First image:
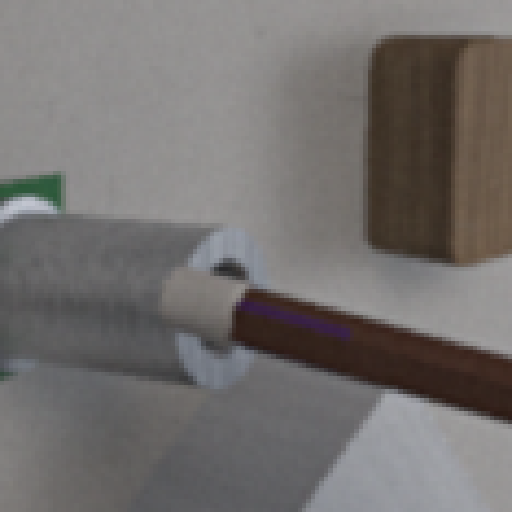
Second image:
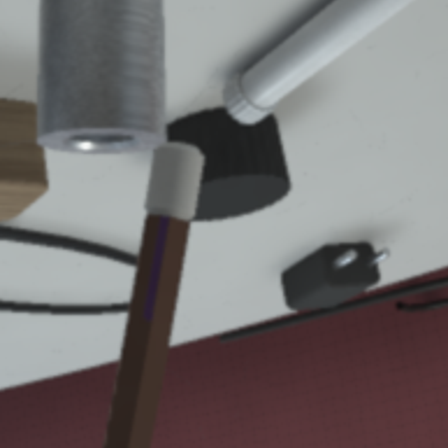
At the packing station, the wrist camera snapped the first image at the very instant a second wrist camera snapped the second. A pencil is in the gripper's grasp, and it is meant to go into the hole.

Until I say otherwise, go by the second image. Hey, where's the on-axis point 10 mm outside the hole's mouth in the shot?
x=101, y=206
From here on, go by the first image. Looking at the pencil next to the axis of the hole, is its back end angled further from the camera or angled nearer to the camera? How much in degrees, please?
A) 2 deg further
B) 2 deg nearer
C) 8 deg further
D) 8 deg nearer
C
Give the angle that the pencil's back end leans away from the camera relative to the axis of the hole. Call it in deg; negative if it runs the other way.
8
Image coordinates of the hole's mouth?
x=224, y=308
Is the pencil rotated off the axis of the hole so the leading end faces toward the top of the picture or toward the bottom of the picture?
up
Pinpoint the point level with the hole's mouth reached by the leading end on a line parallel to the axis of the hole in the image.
x=154, y=293
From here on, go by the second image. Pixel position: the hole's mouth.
x=101, y=142
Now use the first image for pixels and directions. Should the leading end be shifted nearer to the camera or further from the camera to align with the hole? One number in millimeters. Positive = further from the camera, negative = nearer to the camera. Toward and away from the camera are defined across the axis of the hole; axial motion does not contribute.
15
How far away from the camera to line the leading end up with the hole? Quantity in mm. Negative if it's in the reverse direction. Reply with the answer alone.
15
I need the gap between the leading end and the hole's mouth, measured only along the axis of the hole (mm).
3 mm
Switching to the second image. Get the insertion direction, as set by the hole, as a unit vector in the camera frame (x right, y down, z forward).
[0.00, -0.99, 0.14]
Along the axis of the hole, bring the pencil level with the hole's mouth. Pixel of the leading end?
x=179, y=129
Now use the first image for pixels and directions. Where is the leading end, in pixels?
x=171, y=295
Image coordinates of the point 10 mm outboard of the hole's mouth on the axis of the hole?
x=287, y=316
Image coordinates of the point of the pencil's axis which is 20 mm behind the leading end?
x=316, y=336
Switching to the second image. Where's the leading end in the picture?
x=180, y=146
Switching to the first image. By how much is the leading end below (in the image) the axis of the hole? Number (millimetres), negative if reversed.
-1
